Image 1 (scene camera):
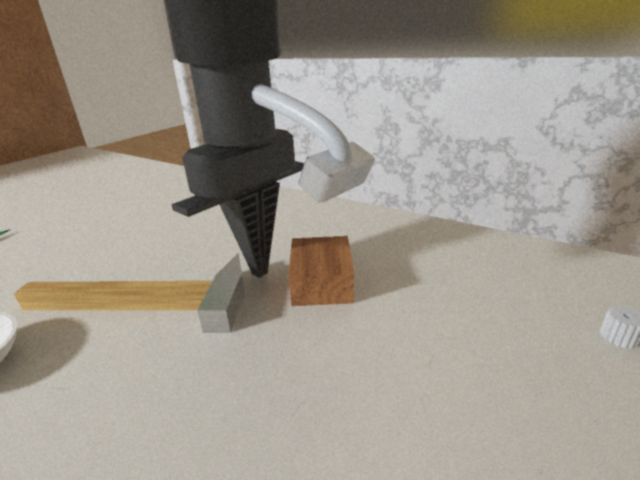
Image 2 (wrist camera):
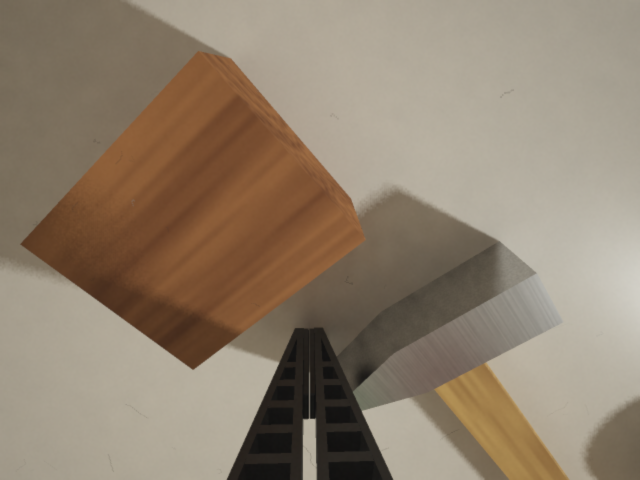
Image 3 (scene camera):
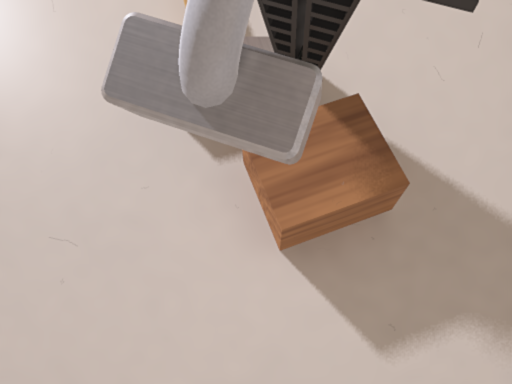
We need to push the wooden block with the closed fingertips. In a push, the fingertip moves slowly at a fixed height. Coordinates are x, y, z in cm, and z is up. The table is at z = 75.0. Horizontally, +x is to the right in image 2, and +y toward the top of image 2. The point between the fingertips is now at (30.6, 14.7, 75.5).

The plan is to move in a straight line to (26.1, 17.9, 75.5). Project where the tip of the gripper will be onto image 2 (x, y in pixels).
(179, 270)

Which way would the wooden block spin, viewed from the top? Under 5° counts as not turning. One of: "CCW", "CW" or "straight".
CW

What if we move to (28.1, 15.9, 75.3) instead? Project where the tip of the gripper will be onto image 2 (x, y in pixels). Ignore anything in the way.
(243, 313)

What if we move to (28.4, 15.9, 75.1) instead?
(252, 311)

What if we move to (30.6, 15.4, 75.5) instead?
(308, 324)

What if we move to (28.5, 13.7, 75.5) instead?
(256, 361)

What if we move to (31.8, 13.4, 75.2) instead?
(339, 359)
